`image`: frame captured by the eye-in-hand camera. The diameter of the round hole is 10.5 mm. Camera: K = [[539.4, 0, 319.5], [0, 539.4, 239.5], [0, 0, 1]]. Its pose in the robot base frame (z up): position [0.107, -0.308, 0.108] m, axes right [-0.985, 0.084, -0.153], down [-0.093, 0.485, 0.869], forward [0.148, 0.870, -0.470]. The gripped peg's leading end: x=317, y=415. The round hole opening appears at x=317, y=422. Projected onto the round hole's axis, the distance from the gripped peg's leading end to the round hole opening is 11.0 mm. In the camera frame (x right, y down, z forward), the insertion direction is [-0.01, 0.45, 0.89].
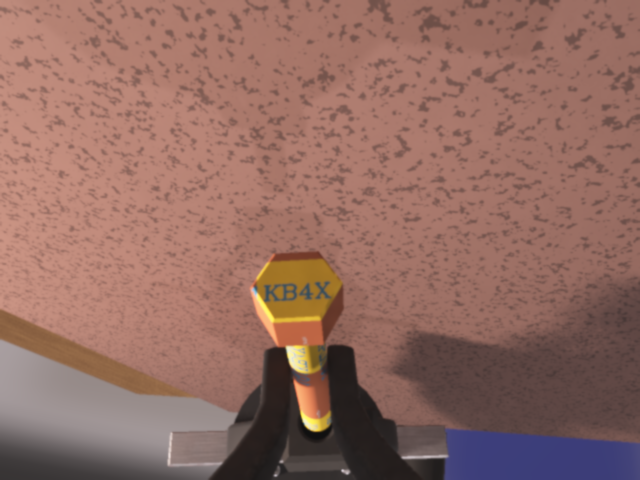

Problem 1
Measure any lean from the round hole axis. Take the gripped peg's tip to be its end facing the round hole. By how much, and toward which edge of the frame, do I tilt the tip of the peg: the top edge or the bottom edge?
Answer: 10° toward the top edge
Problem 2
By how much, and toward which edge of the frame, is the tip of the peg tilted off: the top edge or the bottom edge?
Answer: 10° toward the bottom edge
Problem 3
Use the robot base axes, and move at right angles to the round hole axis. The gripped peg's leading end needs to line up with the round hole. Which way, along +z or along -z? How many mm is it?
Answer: 0.2 mm +z
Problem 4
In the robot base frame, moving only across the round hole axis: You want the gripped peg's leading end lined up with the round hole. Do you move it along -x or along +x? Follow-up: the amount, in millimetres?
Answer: 0.1 mm +x
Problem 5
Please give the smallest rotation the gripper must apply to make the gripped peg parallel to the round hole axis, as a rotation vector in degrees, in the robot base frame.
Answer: [-9, 1, -5]
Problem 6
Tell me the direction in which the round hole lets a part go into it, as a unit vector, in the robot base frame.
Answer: [0.10, 0.99, -0.03]
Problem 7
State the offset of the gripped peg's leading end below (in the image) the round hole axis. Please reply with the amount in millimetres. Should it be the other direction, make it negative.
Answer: -0.2
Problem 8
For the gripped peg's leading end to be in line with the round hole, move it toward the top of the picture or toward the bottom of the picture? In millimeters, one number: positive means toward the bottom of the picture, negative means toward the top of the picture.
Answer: 0.2
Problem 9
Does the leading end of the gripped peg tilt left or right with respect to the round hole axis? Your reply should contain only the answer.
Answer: Right
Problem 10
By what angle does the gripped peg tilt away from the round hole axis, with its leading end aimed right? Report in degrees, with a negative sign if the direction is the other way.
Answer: 3
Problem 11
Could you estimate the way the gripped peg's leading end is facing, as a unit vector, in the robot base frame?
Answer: [0.01, 0.99, 0.13]
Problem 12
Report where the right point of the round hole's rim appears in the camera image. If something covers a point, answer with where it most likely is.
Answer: x=333, y=422
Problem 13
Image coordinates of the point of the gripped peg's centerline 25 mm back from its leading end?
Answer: x=312, y=384
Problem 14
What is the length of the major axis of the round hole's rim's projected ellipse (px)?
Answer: 34
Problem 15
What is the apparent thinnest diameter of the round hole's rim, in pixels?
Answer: 33
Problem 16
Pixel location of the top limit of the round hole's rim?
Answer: x=317, y=405
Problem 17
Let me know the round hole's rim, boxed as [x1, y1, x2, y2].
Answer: [300, 405, 333, 439]
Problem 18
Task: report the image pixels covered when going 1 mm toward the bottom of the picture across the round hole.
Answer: 3.3
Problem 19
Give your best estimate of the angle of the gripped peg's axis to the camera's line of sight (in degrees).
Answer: 19
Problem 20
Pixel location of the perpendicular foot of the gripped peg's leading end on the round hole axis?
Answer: x=317, y=416
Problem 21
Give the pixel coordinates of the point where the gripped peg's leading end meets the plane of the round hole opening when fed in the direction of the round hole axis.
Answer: x=317, y=421
